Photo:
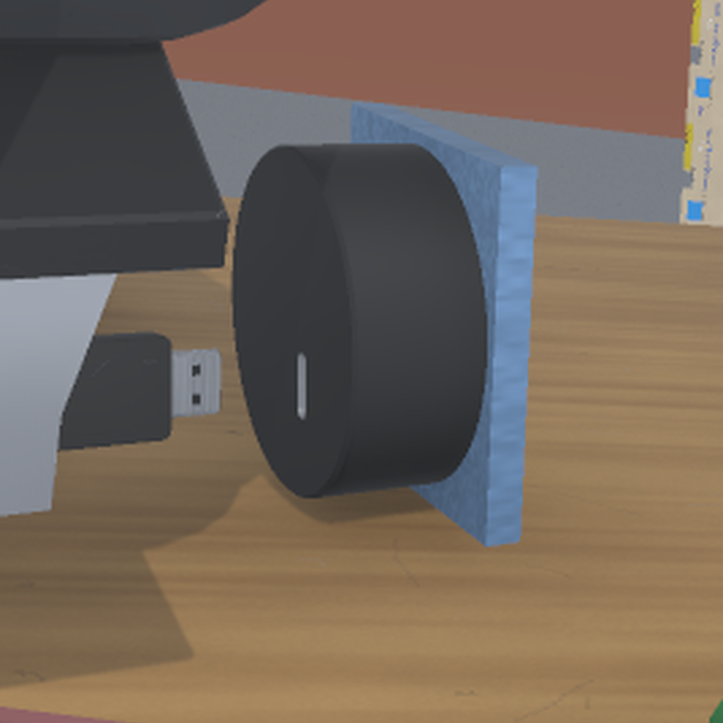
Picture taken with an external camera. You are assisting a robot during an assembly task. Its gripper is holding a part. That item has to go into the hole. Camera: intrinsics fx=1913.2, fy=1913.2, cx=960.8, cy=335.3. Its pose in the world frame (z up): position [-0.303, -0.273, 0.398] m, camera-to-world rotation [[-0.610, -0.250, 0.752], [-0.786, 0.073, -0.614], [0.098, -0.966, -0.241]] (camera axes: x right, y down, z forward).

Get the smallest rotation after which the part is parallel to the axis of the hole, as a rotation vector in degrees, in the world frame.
[-3, 0, -9]
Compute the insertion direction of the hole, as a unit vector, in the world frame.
[0.00, -1.00, 0.00]
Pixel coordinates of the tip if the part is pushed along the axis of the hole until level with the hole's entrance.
(301, 373)
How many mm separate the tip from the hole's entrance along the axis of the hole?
11 mm
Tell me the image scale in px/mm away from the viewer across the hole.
2.6
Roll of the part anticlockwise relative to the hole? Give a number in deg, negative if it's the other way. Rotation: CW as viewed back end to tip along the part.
5
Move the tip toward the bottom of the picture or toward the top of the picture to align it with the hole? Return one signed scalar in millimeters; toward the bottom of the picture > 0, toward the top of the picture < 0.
2
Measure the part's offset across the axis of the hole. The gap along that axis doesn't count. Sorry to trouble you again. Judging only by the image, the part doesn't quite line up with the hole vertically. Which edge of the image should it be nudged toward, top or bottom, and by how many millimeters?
Bottom, 2 mm
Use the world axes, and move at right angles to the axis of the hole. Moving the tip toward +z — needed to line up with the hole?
no
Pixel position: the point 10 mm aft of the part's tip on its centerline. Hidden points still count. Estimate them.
(138, 387)
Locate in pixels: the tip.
(217, 381)
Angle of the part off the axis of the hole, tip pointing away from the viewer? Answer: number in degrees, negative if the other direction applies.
10
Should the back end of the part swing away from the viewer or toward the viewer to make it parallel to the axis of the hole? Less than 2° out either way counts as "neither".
away
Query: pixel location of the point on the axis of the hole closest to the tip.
(217, 393)
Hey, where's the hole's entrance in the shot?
(301, 385)
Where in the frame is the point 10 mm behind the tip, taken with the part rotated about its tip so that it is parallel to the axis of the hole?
(133, 388)
